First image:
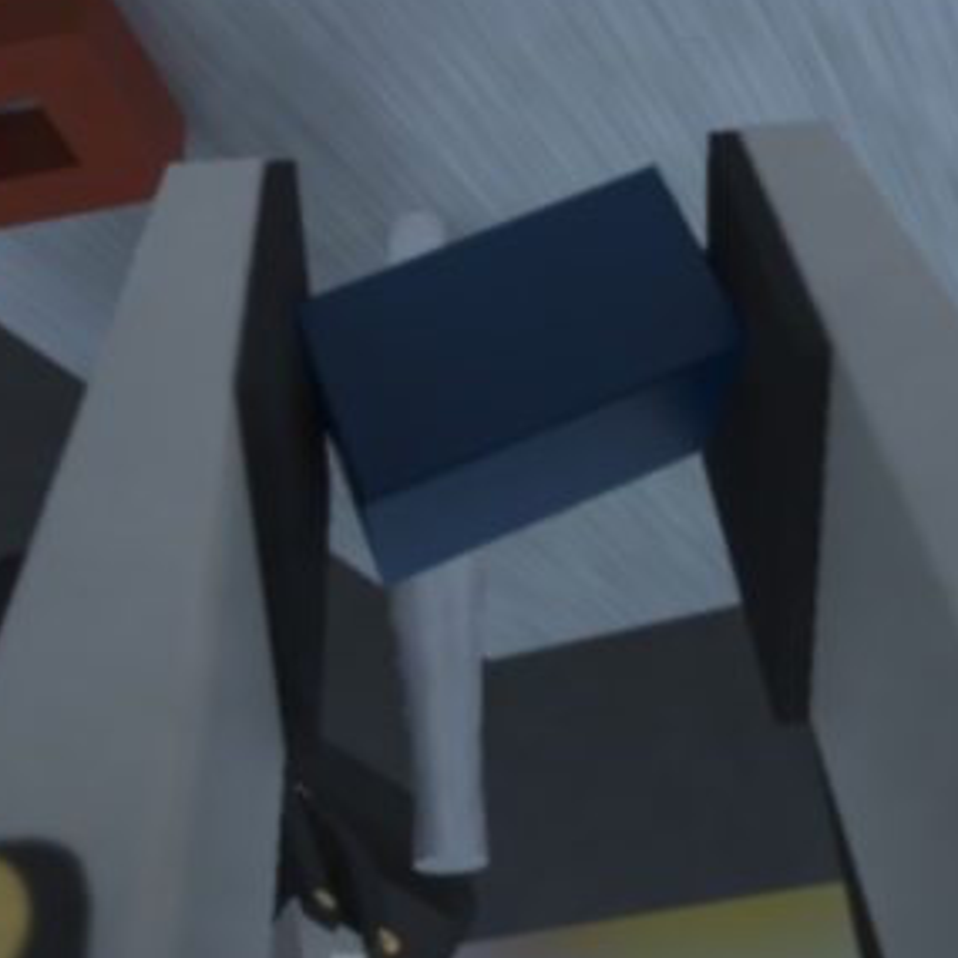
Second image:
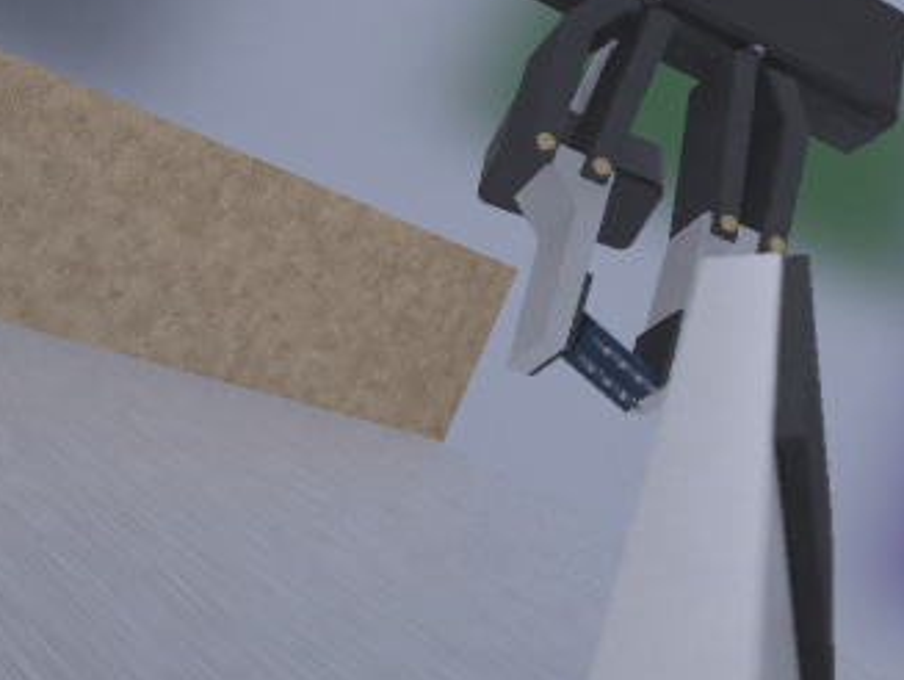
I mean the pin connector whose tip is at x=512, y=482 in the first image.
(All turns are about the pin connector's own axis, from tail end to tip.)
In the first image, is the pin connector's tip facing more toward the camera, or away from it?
away

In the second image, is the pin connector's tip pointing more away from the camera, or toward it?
toward

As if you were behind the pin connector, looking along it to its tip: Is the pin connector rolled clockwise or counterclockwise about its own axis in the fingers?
counterclockwise

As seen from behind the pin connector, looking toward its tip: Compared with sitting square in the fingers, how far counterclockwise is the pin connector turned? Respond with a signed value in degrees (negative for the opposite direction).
19
